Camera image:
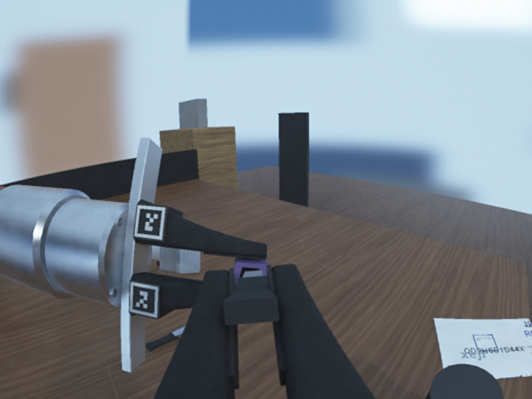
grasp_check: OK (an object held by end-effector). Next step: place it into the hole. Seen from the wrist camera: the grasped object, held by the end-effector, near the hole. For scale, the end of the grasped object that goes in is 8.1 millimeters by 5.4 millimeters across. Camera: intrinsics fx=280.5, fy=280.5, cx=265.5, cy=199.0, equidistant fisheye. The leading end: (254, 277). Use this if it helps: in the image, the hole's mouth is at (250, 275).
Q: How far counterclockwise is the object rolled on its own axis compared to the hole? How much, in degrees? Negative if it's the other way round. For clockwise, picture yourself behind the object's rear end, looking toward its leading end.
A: 9.7
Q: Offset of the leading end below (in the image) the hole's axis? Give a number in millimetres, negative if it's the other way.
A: -0.5
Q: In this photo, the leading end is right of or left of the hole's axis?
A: Right
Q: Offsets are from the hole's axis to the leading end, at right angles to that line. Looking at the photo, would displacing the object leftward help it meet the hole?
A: Yes
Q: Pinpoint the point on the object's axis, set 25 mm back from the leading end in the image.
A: (253, 288)
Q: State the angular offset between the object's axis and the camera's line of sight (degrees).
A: 7.0
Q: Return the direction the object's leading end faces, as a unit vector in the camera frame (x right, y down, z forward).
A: [-0.03, 0.16, 0.99]
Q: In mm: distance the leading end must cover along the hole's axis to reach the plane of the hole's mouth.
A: Unclear from nearly end-on: roughly 5 to 18 mm. A look from the side would settle it.
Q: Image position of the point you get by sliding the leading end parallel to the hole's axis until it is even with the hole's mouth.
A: (254, 274)
